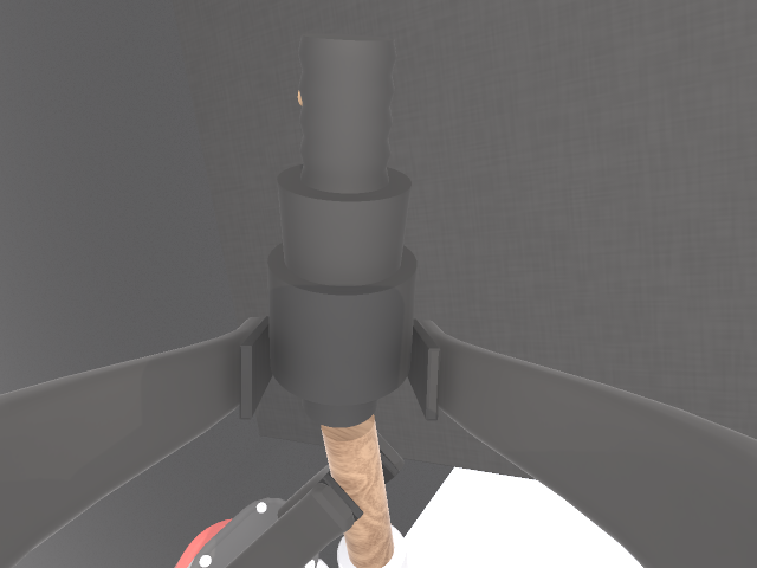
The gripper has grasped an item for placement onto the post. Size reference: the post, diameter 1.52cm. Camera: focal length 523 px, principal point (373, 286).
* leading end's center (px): (340, 401)
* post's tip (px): (347, 421)
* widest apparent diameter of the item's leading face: 75 px
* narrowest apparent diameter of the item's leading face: 50 px
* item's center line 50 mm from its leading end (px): (343, 228)
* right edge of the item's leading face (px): (376, 398)
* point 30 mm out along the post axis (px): (331, 330)
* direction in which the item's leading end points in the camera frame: [-0.05, 0.88, 0.48]
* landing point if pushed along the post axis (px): (344, 427)
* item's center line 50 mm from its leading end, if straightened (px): (307, 227)
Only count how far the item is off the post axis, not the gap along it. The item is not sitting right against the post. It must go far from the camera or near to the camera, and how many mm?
Far from the camera, by 2.1 mm.
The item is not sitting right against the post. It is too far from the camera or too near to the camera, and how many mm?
Too near to the camera, by 2.1 mm.
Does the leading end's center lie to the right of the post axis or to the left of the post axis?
left
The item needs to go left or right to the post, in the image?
Right
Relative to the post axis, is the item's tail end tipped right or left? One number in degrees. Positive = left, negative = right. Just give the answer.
-9
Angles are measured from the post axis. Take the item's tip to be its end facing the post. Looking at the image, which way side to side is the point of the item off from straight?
Left
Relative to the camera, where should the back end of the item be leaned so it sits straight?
Away from the camera
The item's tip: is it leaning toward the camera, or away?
away
